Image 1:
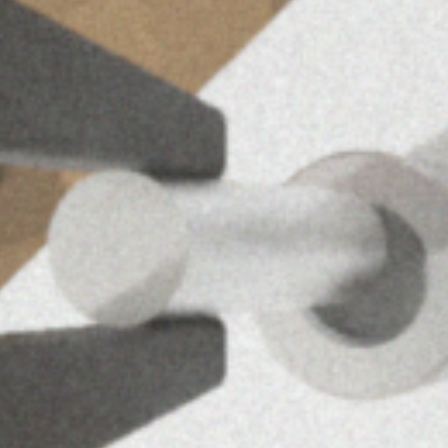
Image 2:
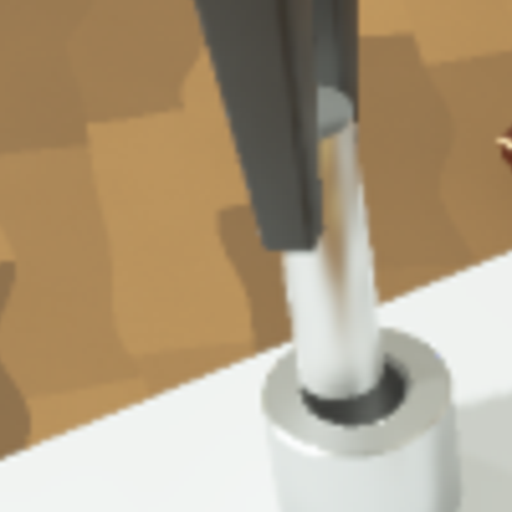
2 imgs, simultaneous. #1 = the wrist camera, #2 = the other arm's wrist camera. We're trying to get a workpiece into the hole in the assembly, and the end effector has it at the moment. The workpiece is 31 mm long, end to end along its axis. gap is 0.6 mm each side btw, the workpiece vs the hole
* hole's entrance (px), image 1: [359, 275]
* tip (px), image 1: [333, 246]
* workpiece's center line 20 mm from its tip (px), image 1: [213, 247]
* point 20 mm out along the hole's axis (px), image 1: [245, 281]
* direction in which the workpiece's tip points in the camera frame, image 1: [0.26, 0.00, 0.96]
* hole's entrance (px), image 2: [356, 387]
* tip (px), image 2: [341, 369]
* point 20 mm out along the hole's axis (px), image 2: [335, 229]
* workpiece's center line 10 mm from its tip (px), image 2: [331, 292]
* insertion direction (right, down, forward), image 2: [0.03, 0.73, 0.69]
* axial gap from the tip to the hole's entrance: 0.2 mm
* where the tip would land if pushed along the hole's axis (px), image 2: [341, 370]
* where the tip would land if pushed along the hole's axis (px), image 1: [334, 246]

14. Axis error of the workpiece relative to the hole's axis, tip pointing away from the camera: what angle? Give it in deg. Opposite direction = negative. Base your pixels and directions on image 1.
0

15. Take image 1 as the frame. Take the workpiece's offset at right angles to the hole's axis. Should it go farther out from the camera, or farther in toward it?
Farther in toward the camera, 1.9 mm.

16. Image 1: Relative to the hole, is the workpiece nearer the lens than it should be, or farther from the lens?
Farther

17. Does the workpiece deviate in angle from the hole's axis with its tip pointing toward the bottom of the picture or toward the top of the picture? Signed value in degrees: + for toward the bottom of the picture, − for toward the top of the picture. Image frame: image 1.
0

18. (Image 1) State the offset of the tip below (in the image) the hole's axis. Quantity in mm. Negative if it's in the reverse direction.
-2.1

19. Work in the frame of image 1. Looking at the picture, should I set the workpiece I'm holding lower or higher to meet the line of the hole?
lower
